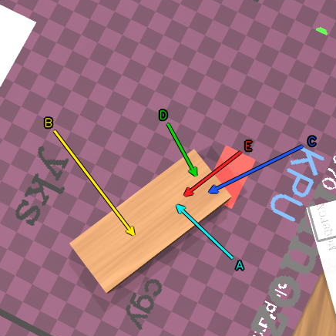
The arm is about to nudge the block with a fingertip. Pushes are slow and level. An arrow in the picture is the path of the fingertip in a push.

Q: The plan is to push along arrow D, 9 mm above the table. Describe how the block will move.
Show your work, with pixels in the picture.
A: The push goes from (168, 124) to (195, 174).
In the picture, it goes mostly down.
The center of mass is at (151, 221).
The push's line passes right of the center of mass.
Pushing down, right of the center of mass, turns it clockwise.
Answer: It slides, and turns clockwise by about 20° (seen from above).
